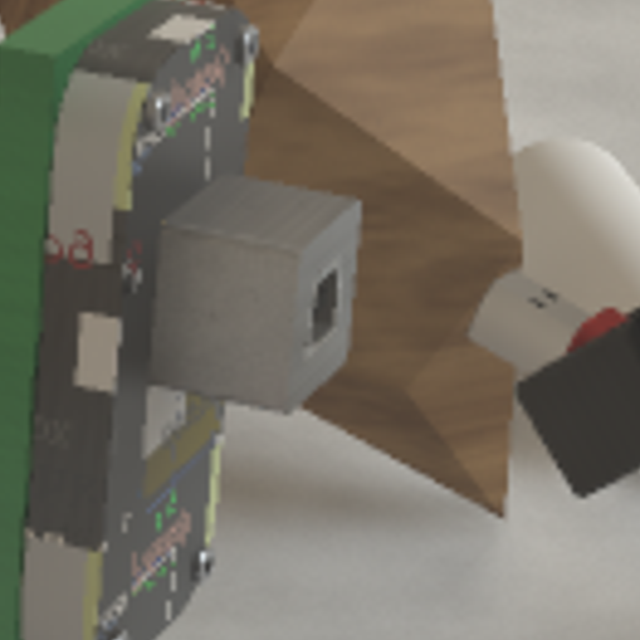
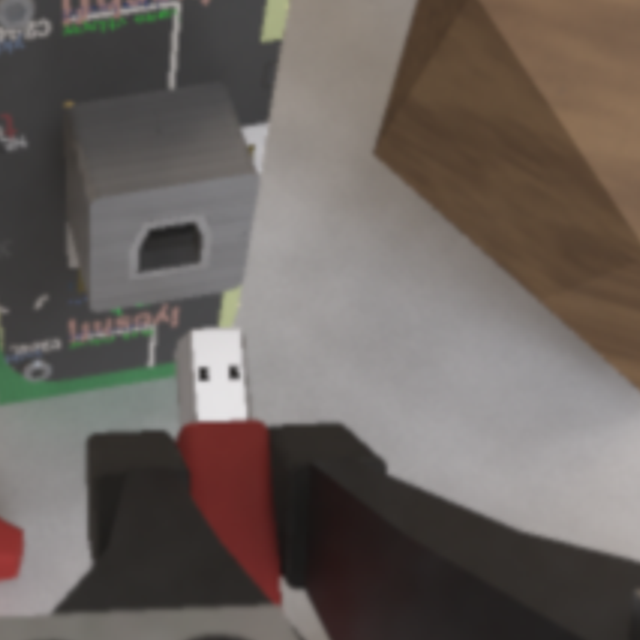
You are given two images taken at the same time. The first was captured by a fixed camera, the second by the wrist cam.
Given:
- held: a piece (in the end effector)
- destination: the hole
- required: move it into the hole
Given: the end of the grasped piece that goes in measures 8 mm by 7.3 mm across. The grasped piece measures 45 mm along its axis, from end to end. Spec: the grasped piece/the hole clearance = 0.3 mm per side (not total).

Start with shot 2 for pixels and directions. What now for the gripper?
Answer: Tilt the piece's rear end 12 degrees right and 14 degrees closer to the camera, pivoting on its leading end. Shift the piece 1.4 mm left and 4.8 mm farther from the camera. Then slide it straight in.
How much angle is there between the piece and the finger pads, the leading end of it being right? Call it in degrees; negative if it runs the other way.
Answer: 0
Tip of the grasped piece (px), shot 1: (491, 300)
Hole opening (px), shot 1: (324, 306)
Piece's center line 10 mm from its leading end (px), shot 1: (563, 343)
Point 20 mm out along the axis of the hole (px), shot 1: (485, 340)
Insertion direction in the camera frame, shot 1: [-0.90, -0.20, 0.39]
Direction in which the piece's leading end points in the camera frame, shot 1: [-0.78, -0.50, 0.37]
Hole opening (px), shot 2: (170, 246)
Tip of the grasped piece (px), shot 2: (211, 339)
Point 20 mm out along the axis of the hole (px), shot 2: (206, 364)
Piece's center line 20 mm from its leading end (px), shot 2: (223, 500)
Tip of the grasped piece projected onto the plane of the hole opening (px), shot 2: (173, 219)
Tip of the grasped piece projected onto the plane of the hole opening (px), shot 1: (328, 267)
